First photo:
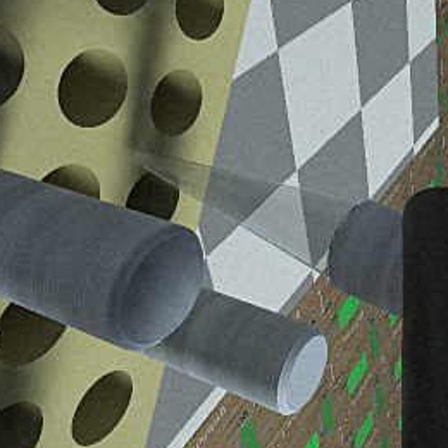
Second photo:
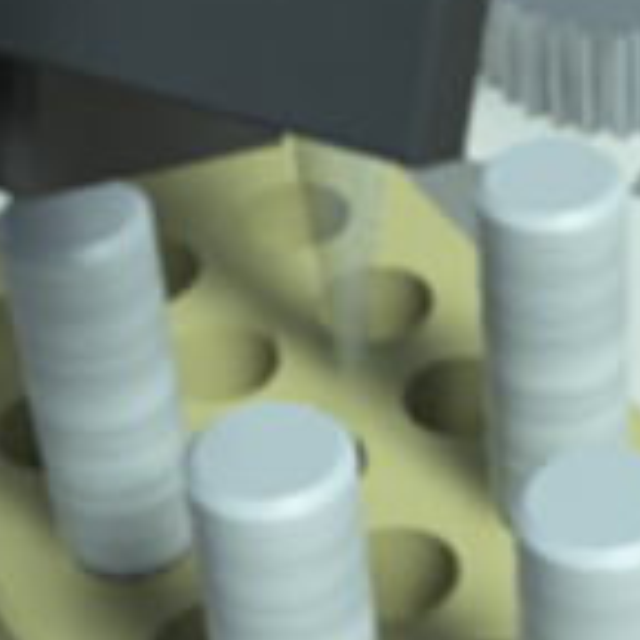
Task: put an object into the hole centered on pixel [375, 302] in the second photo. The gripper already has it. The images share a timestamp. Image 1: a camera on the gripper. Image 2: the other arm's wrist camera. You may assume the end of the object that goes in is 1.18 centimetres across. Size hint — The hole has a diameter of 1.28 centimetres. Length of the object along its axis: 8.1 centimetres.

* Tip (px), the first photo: (137, 155)
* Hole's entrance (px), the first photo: (177, 103)
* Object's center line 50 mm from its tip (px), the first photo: (391, 259)
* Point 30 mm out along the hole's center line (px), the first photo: (315, 133)
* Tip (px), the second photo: (350, 366)
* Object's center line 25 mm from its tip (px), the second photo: (342, 177)
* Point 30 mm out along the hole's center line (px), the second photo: (352, 61)
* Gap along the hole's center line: 1.8 mm
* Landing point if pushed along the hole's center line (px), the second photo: (351, 379)
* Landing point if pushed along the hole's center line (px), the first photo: (129, 153)
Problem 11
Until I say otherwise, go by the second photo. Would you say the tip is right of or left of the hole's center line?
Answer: Left
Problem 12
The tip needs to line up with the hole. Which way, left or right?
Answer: Right
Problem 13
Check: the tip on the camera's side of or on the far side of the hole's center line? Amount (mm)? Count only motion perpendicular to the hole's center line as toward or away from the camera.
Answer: Camera's side, 12.5 mm
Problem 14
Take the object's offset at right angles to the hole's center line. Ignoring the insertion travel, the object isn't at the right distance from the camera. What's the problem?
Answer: It's too close to the camera.
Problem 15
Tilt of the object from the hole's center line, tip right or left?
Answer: Left
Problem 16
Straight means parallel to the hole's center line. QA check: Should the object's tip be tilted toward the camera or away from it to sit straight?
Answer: The tip should be tilted 4.9° toward the camera.
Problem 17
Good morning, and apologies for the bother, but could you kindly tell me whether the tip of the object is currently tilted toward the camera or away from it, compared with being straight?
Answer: Away
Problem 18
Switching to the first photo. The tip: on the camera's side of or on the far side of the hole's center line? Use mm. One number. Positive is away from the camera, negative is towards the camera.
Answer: -7.3
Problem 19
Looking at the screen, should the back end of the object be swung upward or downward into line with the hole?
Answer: upward
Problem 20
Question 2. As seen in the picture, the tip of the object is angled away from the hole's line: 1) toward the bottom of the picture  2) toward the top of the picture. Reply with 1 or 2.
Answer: 2
